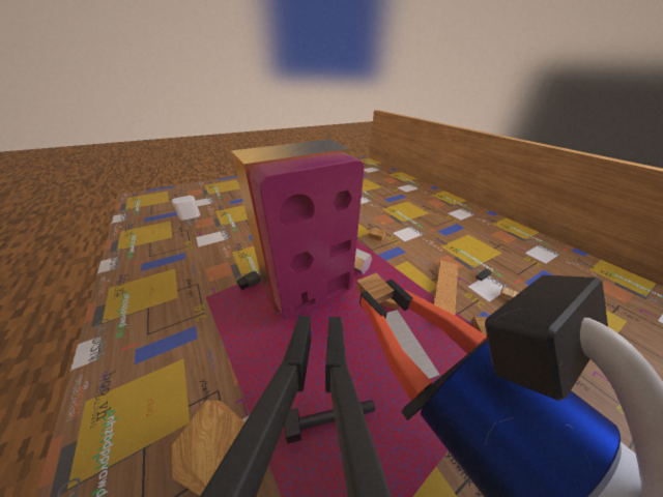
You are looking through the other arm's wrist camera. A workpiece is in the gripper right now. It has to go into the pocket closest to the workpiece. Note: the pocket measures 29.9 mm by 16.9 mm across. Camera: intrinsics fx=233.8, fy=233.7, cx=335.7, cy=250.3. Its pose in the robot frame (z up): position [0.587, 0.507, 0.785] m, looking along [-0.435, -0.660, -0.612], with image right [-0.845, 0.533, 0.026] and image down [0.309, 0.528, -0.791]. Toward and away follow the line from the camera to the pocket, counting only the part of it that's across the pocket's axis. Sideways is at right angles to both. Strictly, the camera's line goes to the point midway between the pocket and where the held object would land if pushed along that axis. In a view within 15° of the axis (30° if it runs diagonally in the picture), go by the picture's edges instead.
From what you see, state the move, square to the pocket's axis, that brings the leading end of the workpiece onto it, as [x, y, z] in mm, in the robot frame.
[-2.6, 0.0, 5.6]

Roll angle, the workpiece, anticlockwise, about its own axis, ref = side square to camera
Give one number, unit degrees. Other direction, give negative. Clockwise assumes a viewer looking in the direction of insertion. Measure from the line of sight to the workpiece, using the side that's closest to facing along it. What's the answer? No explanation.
-35

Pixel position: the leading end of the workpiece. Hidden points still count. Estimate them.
(366, 280)

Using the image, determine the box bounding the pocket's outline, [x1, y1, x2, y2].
[329, 239, 351, 258]

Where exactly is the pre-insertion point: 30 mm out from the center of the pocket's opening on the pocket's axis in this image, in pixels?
(355, 263)

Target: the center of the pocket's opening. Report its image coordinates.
(340, 248)

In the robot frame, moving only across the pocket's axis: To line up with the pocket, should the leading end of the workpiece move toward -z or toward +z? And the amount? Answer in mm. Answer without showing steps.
5.6 mm +z

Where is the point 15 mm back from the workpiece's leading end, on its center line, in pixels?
(374, 289)

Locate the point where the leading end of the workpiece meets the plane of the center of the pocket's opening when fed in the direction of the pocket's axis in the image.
(338, 253)

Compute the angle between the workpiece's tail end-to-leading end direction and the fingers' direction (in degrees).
2

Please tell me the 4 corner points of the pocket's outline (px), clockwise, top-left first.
(329, 246), (351, 239), (350, 250), (329, 258)
